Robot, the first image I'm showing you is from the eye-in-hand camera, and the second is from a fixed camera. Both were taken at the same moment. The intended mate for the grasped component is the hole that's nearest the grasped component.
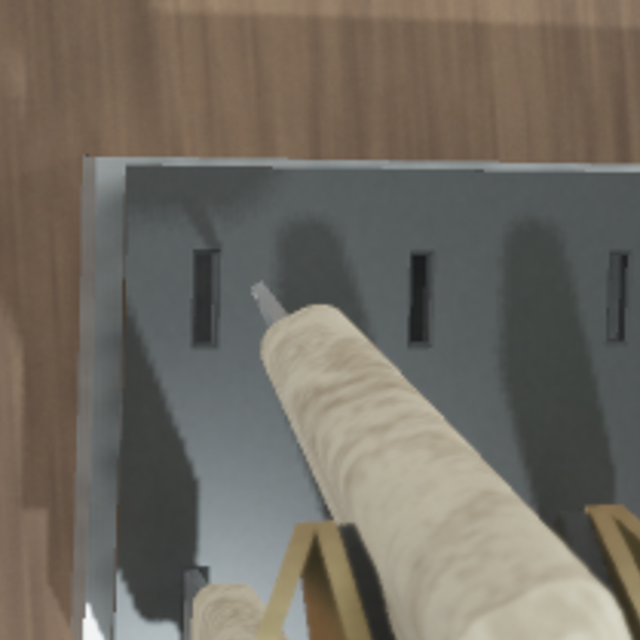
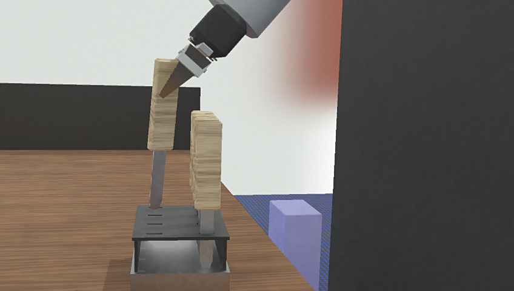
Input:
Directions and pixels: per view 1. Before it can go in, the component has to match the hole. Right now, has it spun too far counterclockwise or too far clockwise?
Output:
counterclockwise
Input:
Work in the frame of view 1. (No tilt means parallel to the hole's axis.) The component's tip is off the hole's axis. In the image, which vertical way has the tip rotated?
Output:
Up
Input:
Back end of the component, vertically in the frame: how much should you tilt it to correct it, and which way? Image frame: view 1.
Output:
4°, up
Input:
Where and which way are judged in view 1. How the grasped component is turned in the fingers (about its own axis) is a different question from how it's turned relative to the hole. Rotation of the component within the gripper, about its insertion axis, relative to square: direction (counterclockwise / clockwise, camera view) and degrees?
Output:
counterclockwise, 26°
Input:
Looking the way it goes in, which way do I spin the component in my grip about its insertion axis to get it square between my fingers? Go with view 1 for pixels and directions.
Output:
Clockwise
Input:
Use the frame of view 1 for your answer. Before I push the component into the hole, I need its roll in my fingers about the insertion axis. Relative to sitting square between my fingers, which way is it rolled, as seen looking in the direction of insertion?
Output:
Counterclockwise
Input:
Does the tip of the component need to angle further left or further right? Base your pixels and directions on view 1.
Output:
Further left
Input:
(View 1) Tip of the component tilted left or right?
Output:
Right
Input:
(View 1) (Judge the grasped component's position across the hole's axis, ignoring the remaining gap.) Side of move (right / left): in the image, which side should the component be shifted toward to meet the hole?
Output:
Left
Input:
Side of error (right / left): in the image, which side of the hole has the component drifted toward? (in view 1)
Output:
Right
